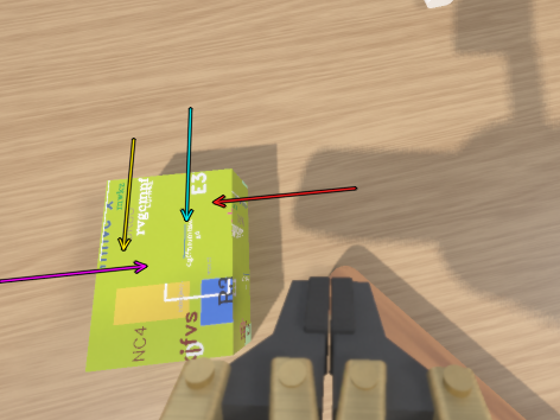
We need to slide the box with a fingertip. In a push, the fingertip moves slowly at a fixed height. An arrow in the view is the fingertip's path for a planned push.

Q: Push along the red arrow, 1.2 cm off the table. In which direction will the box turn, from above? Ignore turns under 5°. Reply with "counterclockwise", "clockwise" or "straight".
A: counterclockwise
